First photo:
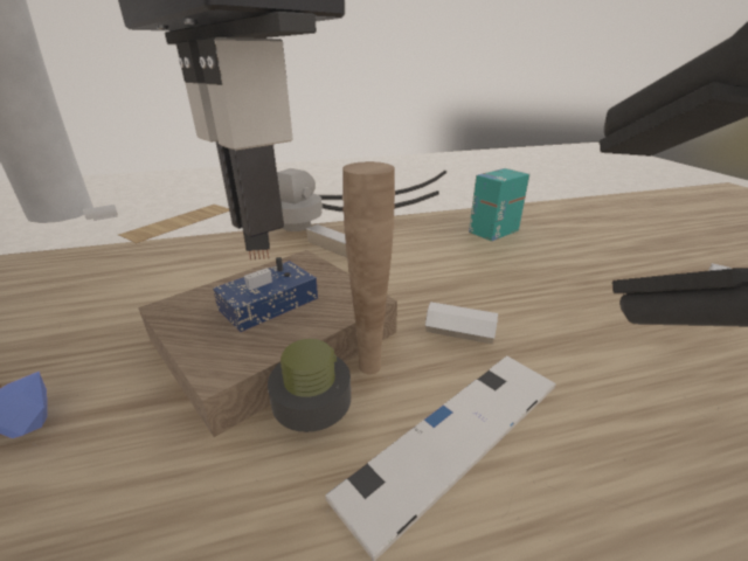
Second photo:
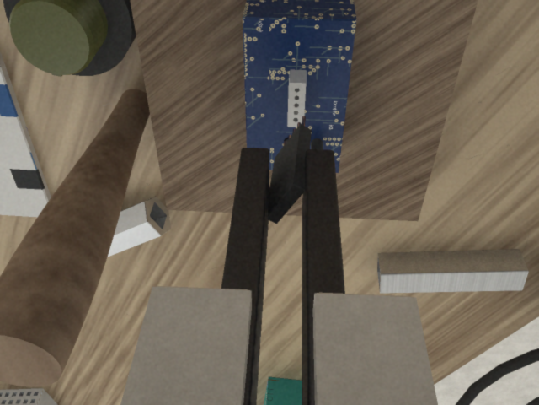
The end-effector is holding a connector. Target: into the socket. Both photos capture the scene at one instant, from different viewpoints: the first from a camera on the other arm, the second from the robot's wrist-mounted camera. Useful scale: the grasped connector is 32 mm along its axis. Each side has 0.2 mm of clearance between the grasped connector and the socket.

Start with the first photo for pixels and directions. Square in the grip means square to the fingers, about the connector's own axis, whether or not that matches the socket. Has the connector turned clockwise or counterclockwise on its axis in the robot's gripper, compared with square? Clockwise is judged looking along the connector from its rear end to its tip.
clockwise
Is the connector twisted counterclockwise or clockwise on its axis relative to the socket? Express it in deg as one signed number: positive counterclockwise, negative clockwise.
-29
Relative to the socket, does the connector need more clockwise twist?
No.
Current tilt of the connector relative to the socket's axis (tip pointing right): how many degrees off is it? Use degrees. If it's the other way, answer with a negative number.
-1
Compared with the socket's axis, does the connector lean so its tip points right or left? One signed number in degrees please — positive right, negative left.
-1
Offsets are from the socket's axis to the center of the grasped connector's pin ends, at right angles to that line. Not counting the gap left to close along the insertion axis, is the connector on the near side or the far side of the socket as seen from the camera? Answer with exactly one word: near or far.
far
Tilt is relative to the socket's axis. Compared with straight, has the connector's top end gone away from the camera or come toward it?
Toward
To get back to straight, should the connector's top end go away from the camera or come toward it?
Away
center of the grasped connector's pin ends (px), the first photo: (259, 259)
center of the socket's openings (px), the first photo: (257, 273)
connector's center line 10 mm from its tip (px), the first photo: (257, 244)
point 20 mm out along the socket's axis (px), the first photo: (252, 243)
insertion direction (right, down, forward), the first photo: [0.00, 0.86, 0.51]
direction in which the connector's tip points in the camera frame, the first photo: [-0.03, 0.84, 0.54]
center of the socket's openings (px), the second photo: (296, 105)
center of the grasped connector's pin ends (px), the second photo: (294, 130)
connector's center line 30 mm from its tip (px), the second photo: (285, 199)
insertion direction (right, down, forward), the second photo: [0.07, -0.66, 0.74]
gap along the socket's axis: 0.009 m
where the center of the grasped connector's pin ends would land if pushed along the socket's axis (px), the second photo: (295, 113)
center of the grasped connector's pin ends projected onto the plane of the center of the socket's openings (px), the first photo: (261, 272)
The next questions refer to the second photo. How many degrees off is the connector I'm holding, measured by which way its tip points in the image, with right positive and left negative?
3°
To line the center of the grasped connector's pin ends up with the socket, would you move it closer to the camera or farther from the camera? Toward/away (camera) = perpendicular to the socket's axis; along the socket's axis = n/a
closer
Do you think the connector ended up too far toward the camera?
No
